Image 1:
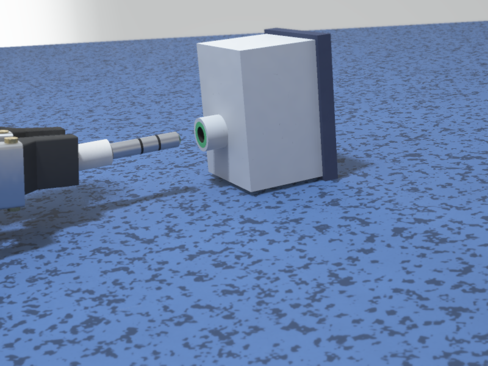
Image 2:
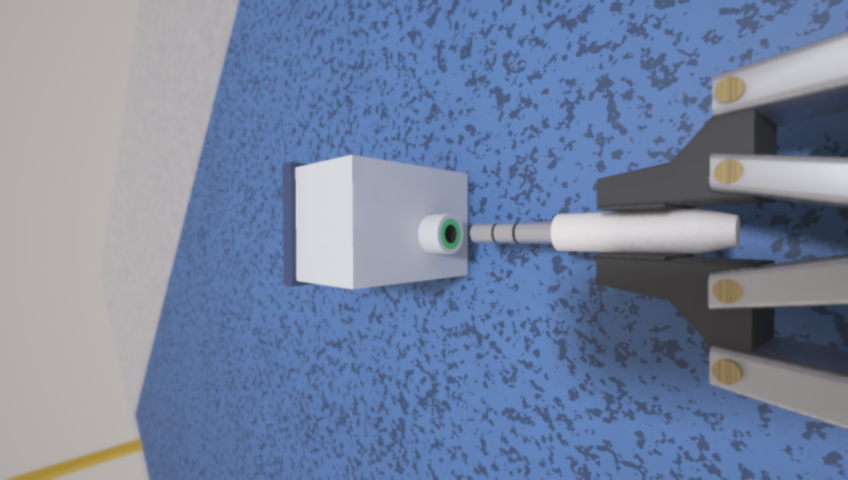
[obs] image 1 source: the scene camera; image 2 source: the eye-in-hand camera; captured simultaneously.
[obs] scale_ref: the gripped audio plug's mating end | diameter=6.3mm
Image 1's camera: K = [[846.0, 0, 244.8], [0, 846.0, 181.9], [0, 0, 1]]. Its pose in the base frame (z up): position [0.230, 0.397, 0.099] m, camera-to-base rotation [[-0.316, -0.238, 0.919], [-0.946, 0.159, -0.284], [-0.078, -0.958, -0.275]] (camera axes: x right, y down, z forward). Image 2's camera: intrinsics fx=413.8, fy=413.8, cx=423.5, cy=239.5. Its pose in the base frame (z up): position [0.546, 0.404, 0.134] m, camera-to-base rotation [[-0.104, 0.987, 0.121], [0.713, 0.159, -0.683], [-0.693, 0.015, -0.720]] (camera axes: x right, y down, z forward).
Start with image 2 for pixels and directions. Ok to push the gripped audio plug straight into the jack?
Yes. It's lined up and straight, so slide it straight in.
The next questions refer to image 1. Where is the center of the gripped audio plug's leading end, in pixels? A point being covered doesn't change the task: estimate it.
(178, 138)
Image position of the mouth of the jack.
(200, 134)
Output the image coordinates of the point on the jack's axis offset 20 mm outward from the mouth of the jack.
(155, 143)
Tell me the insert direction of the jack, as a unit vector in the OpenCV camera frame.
[0.89, -0.19, 0.42]
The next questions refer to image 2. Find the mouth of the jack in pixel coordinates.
(450, 233)
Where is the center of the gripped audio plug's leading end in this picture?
(473, 233)
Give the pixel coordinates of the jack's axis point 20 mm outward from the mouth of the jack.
(499, 233)
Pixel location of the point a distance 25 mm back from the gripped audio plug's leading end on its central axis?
(543, 232)
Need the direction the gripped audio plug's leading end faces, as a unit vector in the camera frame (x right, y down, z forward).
[-0.72, 0.00, 0.69]
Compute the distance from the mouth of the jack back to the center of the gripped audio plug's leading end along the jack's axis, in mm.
10.1
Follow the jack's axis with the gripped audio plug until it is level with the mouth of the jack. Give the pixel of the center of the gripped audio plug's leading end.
(450, 233)
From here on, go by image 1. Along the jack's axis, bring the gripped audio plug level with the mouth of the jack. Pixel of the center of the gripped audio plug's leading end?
(201, 134)
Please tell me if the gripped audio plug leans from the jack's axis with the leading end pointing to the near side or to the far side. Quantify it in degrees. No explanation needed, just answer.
0°
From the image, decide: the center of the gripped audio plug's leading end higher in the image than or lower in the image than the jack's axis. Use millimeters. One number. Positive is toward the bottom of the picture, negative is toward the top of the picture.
0.0
